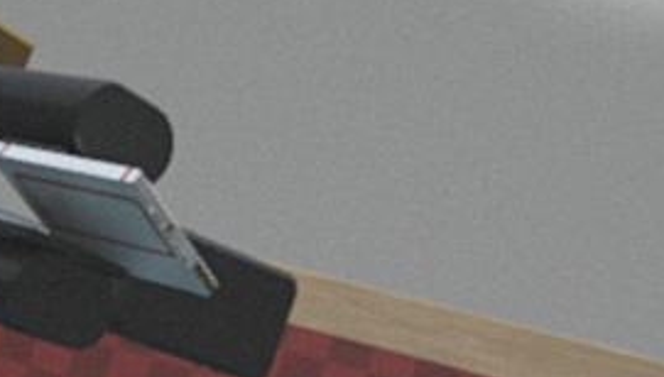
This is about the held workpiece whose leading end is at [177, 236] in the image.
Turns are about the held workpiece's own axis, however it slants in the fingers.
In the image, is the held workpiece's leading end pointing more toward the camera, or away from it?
Toward

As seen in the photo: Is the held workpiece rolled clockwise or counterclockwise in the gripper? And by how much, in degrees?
Clockwise, 23 degrees

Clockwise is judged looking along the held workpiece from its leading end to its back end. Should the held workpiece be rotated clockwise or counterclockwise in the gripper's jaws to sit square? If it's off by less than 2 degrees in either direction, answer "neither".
Counterclockwise

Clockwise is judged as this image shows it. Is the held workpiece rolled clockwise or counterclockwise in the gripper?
Clockwise

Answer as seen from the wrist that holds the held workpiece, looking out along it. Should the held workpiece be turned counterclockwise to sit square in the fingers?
No
